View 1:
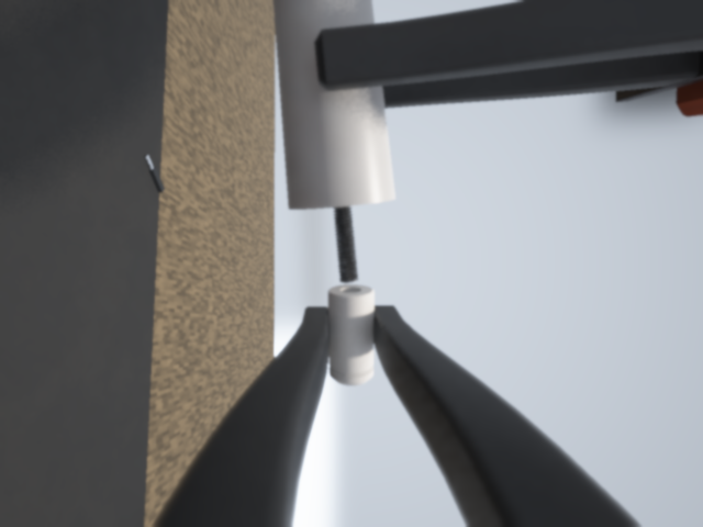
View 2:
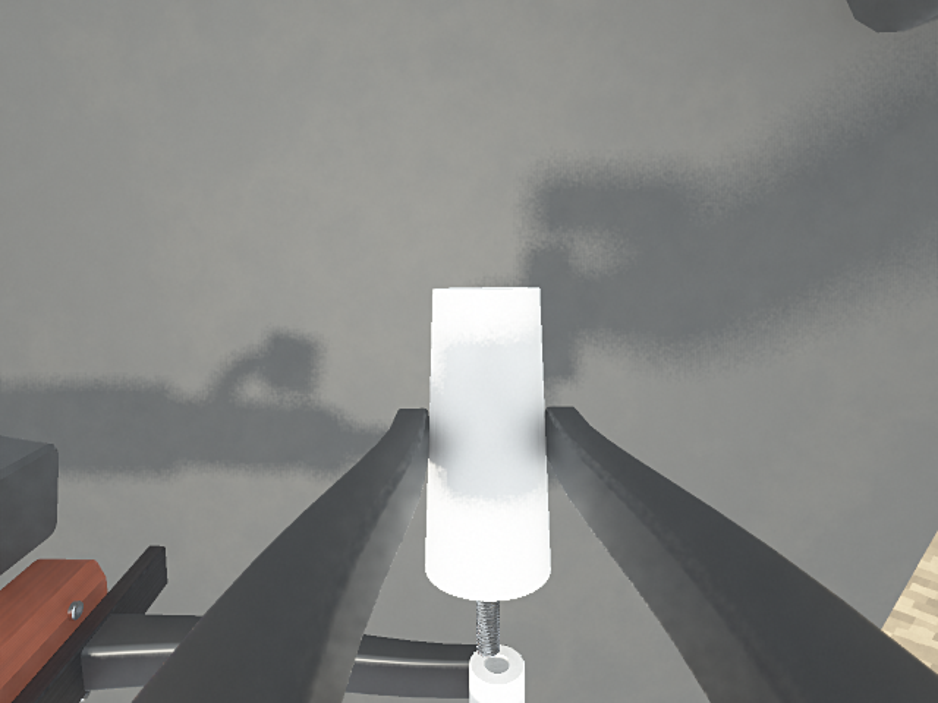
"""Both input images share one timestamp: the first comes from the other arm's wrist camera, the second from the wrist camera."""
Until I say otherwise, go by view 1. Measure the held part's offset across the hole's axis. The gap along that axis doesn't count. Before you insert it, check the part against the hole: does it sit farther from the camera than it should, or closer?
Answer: Closer

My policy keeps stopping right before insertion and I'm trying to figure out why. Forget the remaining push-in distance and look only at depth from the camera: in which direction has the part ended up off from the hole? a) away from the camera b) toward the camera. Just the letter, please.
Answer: b

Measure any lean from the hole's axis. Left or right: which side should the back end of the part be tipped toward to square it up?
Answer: Right

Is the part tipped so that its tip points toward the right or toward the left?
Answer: Its tip points toward the right.

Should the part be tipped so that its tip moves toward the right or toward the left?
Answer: Its tip should move toward the left.
